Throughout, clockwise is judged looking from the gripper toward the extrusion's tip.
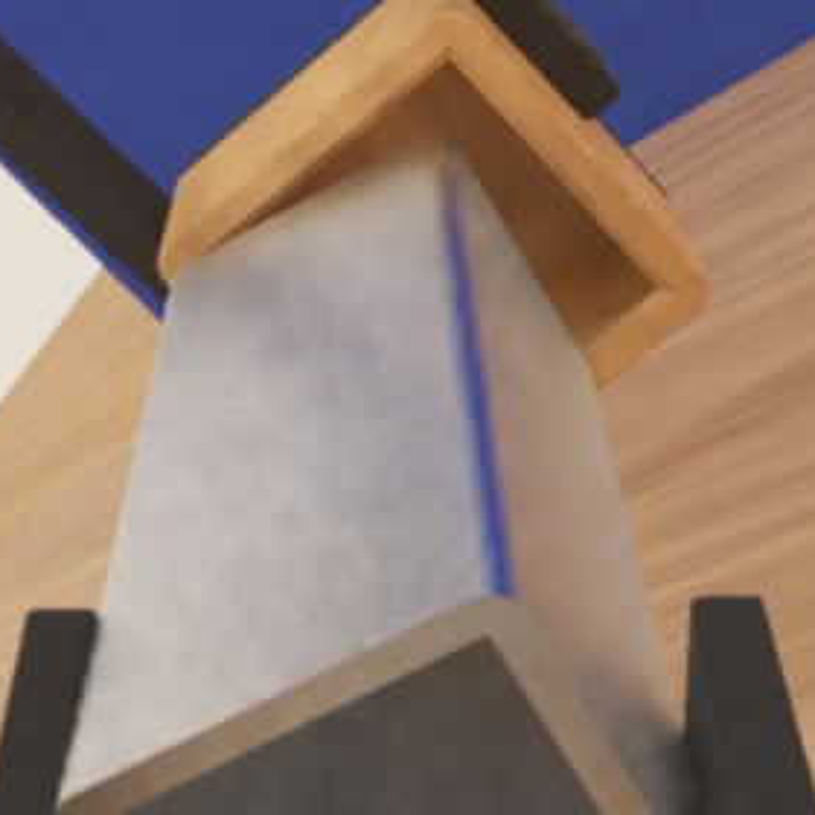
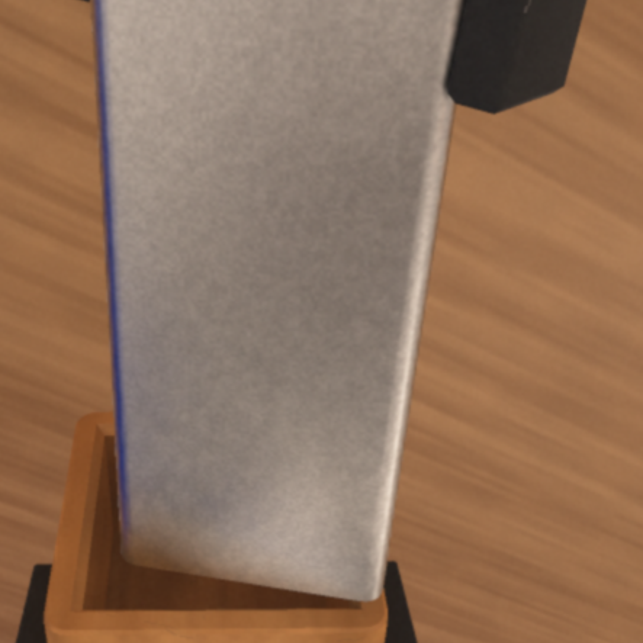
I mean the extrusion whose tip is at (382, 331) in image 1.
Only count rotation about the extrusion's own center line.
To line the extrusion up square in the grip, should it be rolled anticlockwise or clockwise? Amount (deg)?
Clockwise, 28°
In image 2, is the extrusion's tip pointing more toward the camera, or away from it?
Away
